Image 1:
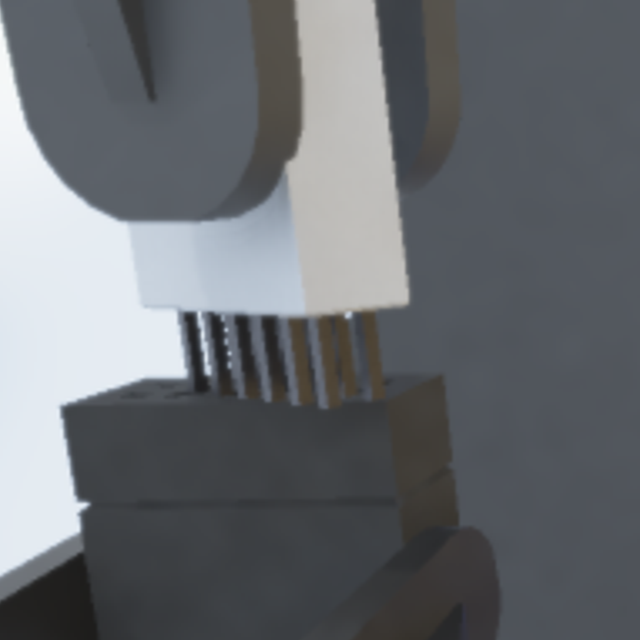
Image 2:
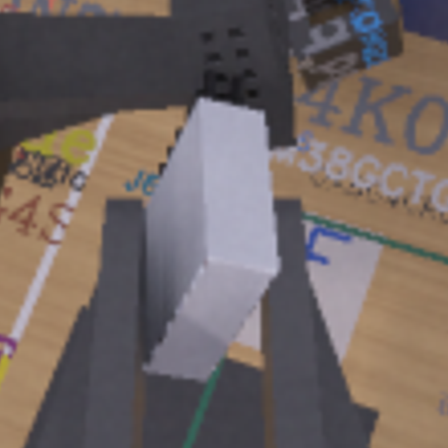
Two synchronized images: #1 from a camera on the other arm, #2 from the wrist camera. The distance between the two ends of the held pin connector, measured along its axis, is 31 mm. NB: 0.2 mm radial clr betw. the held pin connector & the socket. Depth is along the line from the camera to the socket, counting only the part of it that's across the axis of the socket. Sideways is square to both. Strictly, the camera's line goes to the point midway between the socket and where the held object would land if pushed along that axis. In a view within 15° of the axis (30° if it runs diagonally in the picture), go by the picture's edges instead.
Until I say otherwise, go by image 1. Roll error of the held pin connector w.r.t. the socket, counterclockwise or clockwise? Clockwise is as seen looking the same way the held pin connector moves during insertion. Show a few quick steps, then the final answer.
Across its leading end, its midline runs from (255, 400) to (313, 390)
Matched to the socket, that would run from (268, 400) to (299, 390)
So it's rolled about 32° clockwise
=> clockwise

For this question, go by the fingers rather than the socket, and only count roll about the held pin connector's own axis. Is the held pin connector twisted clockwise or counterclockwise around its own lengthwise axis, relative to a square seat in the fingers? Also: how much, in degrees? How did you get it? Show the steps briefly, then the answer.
Across its leading end, its midline runs from (255, 400) to (313, 390)
Square in the fingers, that would run from (262, 400) to (305, 390)
So it's rolled about 20° clockwise
=> clockwise, 20 degrees

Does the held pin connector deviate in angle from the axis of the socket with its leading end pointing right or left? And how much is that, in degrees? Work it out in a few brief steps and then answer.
Leading end at (284, 395)
10 mm back along its center line: (267, 266)
If it were straight, that would be at (267, 267)
The difference has a component of 0.2 px left
At about 15.17 px/mm, that's 0.2 / 15.17 = 0.0 mm
Its rear end leans asin(0.0 / 10) = 0° that way
=> 0 degrees

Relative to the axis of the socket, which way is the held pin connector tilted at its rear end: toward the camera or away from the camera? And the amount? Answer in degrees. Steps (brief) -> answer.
If it were straight, the held pin connector would be seen about 79° from end-on
It's seen about 82° from end-on
Its rear end leans 82 - 79 = 3° away from the camera, so its leading end points toward the camera
=> away, 3 degrees

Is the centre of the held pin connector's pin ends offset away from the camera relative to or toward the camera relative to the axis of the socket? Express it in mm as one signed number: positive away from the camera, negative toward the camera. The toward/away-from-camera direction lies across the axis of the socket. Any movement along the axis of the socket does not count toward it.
-7.5

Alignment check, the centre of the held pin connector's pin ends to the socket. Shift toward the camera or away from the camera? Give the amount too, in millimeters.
away, 7.5 mm
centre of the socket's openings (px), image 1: (261, 388)
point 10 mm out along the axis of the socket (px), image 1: (244, 266)
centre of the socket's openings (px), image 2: (236, 86)
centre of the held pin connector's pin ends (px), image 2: (198, 123)
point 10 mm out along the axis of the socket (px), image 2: (237, 148)
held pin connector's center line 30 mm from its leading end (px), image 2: (207, 320)
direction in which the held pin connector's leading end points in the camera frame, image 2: [-0.04, -0.74, 0.67]
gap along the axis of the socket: 0.6 mm
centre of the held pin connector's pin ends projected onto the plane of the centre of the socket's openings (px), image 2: (198, 120)
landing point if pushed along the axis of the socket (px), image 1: (285, 403)

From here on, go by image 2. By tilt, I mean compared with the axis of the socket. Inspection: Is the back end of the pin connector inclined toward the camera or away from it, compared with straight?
The back end is inclined 2° toward the camera.

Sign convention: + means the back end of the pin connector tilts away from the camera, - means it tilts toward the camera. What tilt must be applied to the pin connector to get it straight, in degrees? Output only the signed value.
+2
